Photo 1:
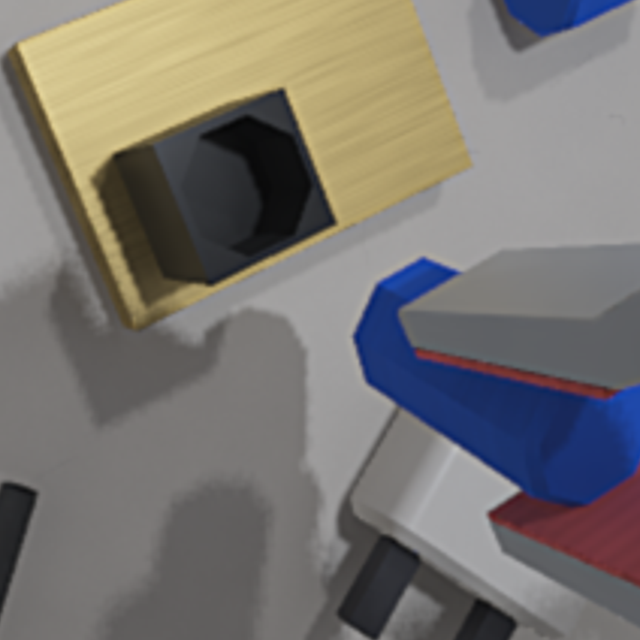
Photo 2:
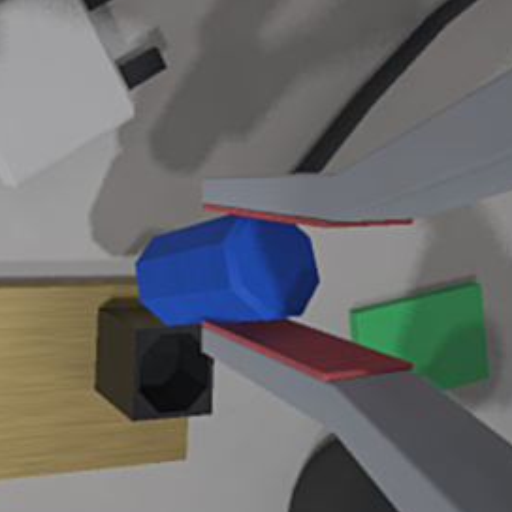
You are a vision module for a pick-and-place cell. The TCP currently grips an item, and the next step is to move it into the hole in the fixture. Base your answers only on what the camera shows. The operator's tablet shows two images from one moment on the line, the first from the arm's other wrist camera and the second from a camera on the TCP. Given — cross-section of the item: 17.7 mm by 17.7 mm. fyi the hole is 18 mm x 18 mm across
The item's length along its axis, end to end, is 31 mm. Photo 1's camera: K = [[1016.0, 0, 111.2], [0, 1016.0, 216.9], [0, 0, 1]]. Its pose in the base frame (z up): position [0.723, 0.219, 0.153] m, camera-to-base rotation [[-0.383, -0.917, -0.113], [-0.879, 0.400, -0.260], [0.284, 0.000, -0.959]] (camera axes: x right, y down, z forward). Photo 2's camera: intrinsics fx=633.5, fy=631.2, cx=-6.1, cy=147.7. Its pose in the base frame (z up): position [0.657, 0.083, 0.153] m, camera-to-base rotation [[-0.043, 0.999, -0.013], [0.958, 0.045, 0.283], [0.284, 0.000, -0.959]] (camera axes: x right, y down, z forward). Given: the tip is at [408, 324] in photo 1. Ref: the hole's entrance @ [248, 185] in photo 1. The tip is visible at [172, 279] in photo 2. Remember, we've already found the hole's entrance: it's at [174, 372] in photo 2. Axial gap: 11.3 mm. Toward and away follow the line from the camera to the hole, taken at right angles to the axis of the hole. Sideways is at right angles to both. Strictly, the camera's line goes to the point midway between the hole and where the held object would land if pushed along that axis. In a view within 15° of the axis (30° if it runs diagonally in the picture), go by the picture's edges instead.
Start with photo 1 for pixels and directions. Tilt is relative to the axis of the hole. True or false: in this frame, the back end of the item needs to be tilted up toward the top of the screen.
True
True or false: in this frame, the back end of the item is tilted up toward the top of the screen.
False
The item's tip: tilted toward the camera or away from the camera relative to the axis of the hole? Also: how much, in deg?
Toward, 8°
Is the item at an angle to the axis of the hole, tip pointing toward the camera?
Yes
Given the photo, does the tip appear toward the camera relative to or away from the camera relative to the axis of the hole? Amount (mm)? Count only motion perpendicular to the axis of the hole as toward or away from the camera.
Away, 18.7 mm
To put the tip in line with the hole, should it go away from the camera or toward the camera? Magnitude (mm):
Toward, 18.7 mm
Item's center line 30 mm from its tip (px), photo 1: [594, 428]
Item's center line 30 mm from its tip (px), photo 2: [272, 262]
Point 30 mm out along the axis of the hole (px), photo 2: [266, 429]
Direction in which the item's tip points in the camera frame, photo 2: [-0.29, 0.29, 0.91]
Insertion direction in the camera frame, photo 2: [-0.28, 0.00, 0.96]
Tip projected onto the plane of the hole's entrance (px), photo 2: [144, 269]
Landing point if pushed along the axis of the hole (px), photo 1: [363, 316]
